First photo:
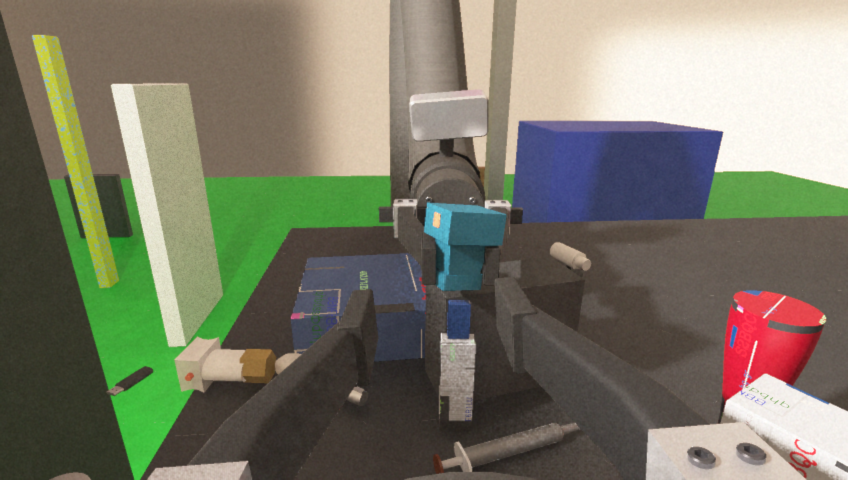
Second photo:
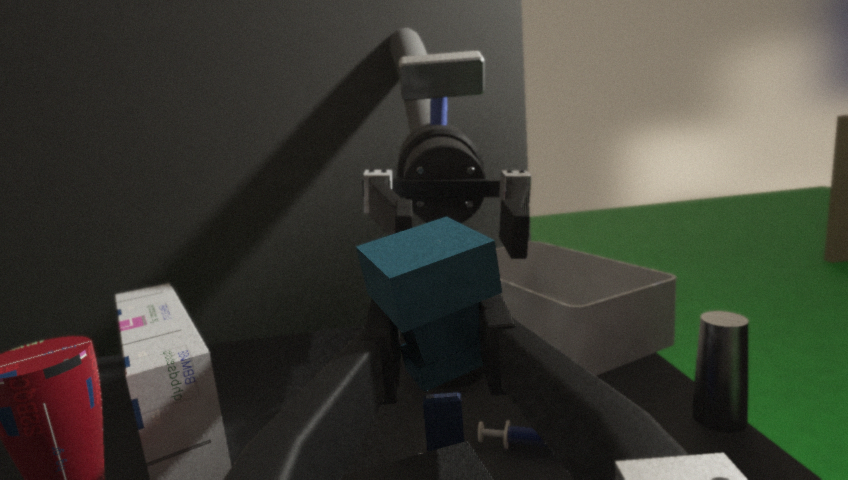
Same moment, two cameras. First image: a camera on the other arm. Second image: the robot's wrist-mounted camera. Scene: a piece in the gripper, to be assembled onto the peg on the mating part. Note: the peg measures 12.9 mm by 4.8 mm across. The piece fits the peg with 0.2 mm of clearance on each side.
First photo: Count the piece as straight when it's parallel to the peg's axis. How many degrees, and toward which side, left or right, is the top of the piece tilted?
5 degrees, right
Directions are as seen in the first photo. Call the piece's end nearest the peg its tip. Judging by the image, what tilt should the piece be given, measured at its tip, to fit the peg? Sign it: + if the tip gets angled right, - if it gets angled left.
5°
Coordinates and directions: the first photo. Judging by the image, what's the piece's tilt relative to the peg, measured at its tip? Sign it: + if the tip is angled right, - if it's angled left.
-5°
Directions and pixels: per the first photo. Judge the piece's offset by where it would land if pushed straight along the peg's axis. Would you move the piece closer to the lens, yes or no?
No
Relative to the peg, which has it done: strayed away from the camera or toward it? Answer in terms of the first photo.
toward
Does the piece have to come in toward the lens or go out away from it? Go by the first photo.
out
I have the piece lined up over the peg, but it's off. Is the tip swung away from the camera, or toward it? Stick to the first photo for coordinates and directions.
Toward the camera.
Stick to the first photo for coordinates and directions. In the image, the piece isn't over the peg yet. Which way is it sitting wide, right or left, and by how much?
Left, 2.3 mm
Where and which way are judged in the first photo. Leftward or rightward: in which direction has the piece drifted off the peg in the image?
Leftward
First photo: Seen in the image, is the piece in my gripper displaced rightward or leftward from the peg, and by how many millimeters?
Leftward, 2.3 mm
